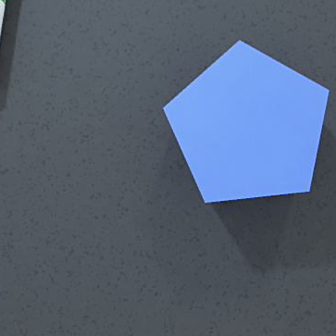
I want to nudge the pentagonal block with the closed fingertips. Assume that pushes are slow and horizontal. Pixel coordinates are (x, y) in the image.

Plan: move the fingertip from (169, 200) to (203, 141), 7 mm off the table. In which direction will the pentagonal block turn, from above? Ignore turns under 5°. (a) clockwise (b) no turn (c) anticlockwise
a
